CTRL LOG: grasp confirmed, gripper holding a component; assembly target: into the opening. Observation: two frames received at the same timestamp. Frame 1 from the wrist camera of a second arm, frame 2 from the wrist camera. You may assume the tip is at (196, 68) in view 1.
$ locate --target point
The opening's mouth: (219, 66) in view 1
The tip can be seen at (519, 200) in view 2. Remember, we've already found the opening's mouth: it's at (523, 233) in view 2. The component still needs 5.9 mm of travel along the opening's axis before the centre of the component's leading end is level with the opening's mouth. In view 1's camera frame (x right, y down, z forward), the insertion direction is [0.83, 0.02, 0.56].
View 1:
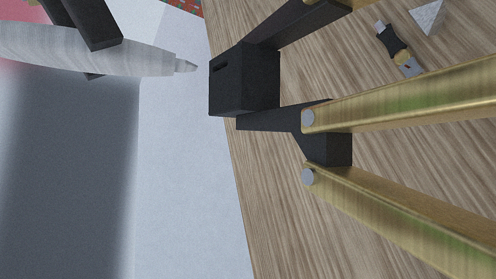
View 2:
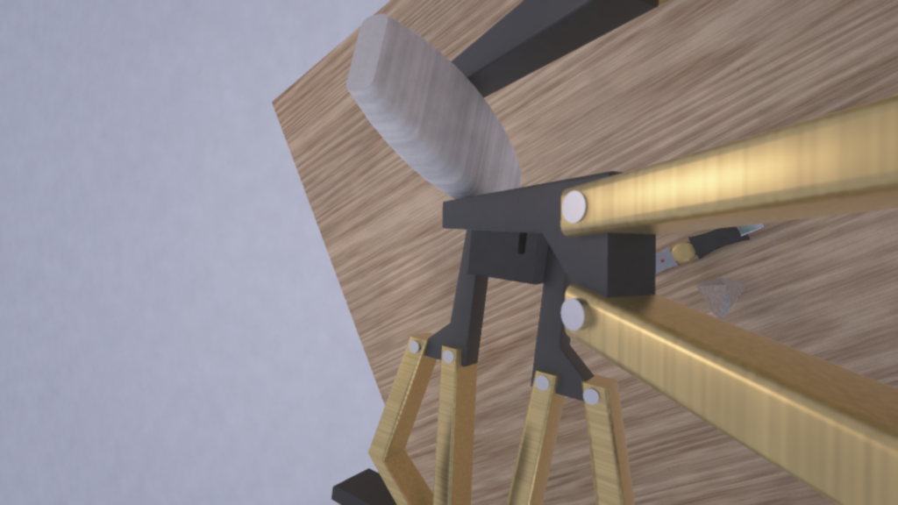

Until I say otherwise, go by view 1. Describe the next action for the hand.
Tilt the component's rear end 2 degrees toward the top of the picture and 14 degrees nearer to the camera, pivoting on its tip. Shift the component 2.5 mm toward the top of the picture and 9.1 mm nearer to the camera. Then guide it straight in.

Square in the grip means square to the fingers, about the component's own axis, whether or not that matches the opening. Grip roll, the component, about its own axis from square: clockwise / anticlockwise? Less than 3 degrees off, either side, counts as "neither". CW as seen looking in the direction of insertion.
Clockwise
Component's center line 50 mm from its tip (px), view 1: (53, 48)
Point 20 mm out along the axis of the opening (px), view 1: (169, 56)
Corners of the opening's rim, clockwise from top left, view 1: (212, 67), (227, 58), (227, 65), (212, 73)
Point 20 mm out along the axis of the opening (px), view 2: (493, 230)
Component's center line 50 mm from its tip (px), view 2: (436, 119)
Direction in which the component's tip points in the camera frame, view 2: [0.47, 0.24, 0.85]
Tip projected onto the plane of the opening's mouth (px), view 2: (527, 202)
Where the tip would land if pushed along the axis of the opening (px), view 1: (209, 70)
